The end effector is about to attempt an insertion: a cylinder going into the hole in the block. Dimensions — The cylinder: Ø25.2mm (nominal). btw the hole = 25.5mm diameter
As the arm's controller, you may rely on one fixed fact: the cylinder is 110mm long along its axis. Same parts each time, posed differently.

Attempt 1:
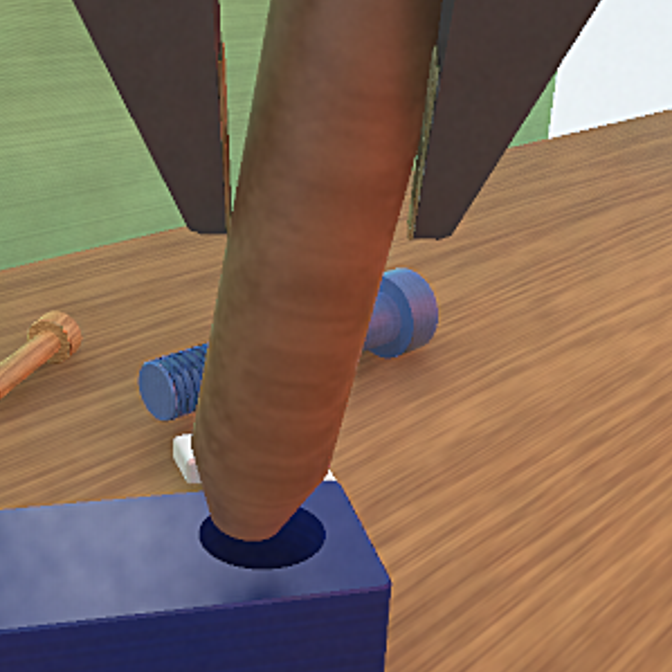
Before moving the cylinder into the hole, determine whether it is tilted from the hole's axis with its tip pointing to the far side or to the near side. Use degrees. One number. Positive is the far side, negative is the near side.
6

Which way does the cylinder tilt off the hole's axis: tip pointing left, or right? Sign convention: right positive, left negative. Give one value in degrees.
-10
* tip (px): [245, 517]
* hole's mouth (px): [262, 532]
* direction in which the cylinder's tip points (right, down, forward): [-0.20, 0.82, 0.53]

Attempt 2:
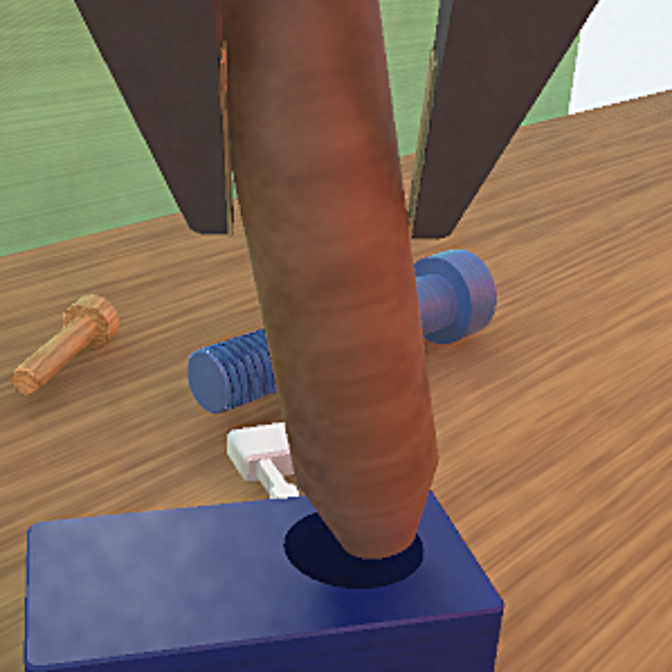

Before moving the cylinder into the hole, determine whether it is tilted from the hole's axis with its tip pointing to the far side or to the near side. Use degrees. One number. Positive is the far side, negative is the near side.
-1

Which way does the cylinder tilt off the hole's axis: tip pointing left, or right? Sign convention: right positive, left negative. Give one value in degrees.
12
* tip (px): [378, 537]
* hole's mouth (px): [353, 545]
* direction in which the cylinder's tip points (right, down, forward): [0.18, 0.88, 0.44]

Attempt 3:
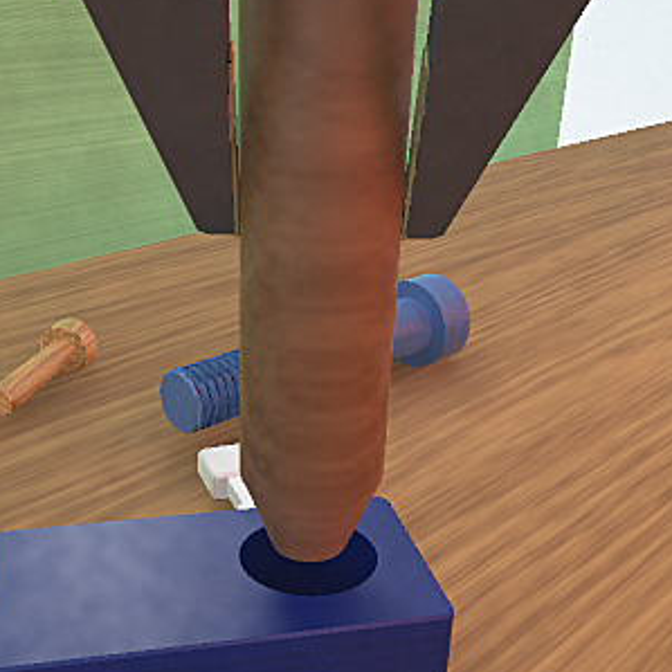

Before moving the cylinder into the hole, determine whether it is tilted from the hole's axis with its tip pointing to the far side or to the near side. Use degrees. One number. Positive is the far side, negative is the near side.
0

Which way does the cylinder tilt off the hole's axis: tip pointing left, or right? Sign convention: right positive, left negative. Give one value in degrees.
0
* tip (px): [308, 541]
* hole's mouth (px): [308, 554]
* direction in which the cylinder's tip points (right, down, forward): [-0.02, 0.89, 0.45]

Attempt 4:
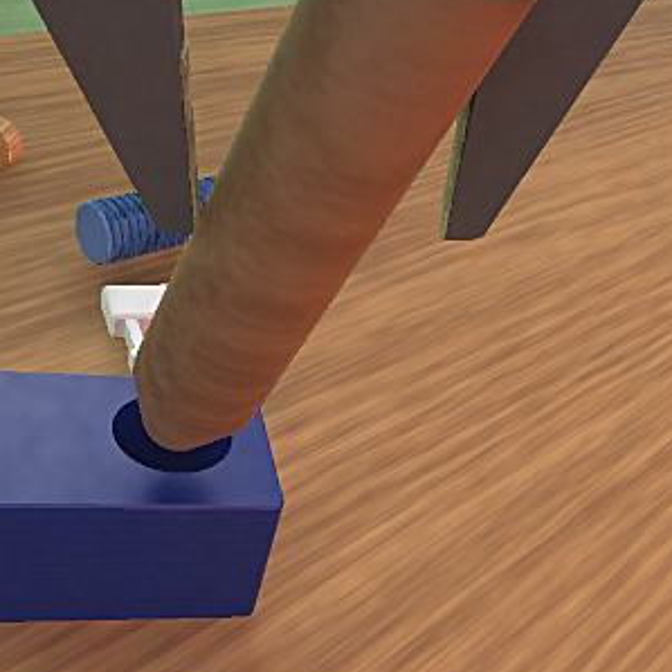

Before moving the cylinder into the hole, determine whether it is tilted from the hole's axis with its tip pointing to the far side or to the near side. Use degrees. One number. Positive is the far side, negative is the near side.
15

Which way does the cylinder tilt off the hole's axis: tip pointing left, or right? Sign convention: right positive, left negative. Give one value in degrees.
-11
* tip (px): [174, 422]
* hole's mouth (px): [172, 431]
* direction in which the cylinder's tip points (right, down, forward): [-0.38, 0.50, 0.78]

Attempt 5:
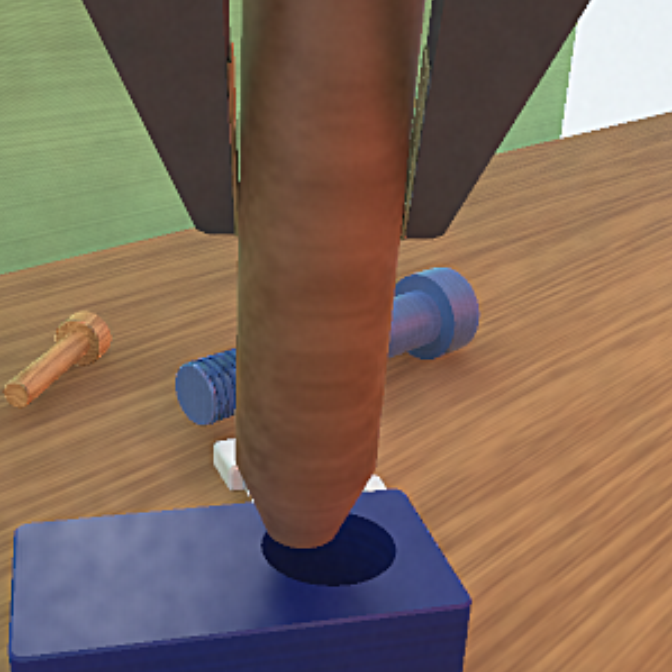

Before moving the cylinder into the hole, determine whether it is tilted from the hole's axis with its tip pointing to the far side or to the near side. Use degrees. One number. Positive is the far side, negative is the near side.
4

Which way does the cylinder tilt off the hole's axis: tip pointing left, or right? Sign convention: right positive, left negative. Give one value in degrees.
-1
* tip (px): [301, 526]
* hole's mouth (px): [328, 546]
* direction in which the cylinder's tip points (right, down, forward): [-0.04, 0.85, 0.52]

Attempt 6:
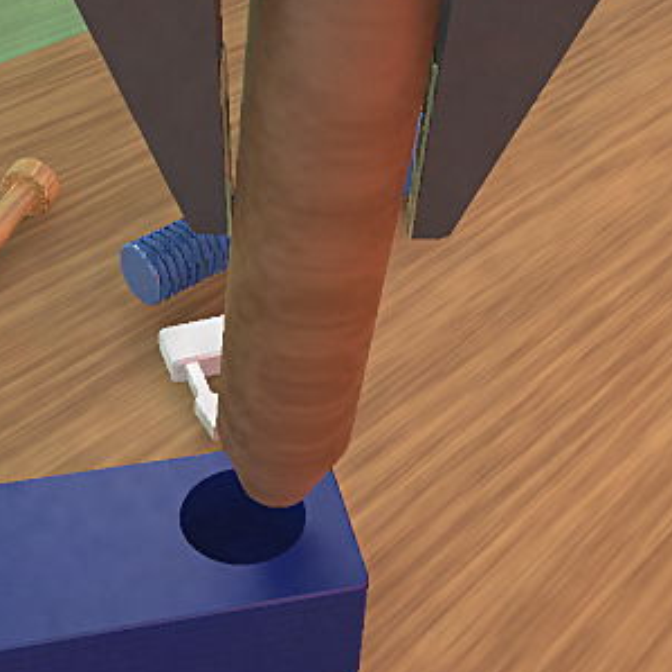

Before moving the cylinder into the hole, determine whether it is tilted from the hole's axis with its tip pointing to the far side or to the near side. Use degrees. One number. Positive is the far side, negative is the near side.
0

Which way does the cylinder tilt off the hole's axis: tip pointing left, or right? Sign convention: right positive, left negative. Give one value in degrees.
-6
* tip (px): [275, 481]
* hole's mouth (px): [242, 514]
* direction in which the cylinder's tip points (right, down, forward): [-0.11, 0.71, 0.70]

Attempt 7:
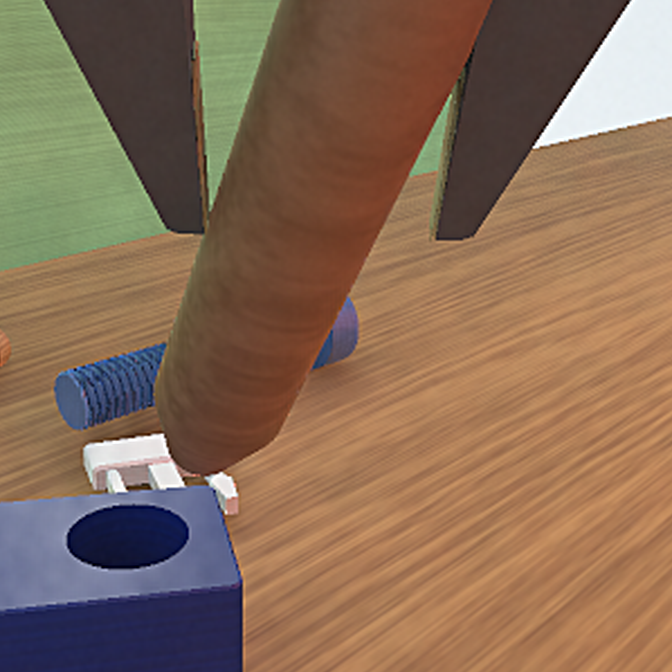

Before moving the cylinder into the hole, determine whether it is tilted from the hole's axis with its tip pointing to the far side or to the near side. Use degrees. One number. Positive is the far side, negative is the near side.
26

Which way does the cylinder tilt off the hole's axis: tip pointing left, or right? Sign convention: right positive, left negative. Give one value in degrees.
-14
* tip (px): [199, 448]
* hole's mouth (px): [128, 535]
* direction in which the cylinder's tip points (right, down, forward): [-0.31, 0.60, 0.74]

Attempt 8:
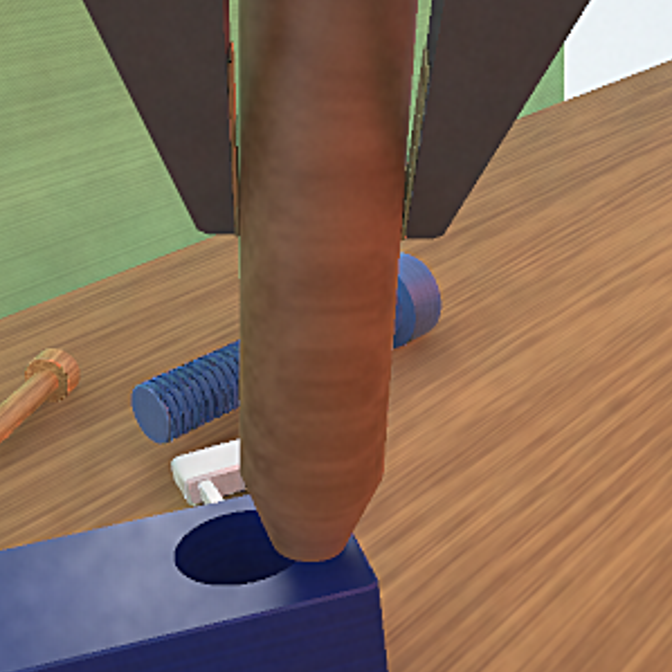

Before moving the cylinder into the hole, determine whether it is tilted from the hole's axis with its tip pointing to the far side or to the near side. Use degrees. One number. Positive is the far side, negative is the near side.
1

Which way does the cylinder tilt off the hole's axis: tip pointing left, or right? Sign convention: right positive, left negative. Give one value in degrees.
-9
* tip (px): [308, 541]
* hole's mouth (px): [240, 545]
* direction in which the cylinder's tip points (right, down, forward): [-0.02, 0.89, 0.45]
